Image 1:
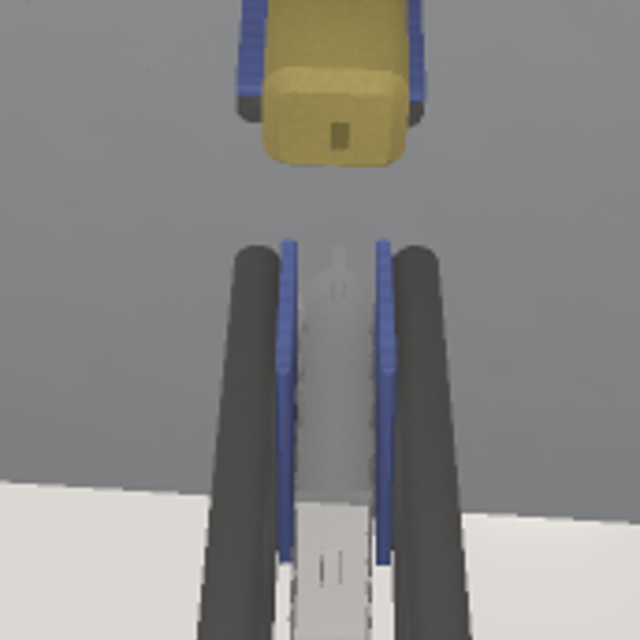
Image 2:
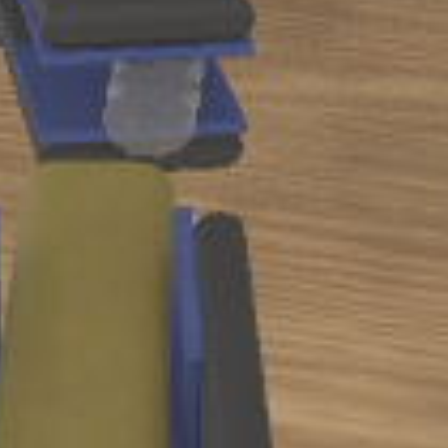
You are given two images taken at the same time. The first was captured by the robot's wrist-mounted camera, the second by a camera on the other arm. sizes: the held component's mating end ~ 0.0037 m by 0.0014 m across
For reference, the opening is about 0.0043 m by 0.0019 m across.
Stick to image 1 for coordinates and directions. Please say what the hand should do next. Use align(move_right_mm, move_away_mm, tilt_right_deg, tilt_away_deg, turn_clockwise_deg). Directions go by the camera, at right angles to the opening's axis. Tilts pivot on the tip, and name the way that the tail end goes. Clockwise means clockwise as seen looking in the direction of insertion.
align(-0.1, -2.8, 0, -3, 2)
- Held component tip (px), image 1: (339, 258)
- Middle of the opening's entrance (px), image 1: (339, 137)
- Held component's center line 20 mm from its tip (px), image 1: (335, 407)
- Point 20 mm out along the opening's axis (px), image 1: (337, 263)
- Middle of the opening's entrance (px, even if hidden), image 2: (110, 231)
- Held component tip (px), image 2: (144, 150)
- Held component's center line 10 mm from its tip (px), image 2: (152, 103)
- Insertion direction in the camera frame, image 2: [-0.05, 0.58, -0.81]
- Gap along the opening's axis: 16.4 mm
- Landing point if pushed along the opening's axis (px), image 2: (140, 234)
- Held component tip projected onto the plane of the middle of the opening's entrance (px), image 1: (340, 156)
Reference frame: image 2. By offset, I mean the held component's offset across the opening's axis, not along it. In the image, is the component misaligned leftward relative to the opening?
No
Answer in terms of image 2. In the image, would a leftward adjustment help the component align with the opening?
Yes
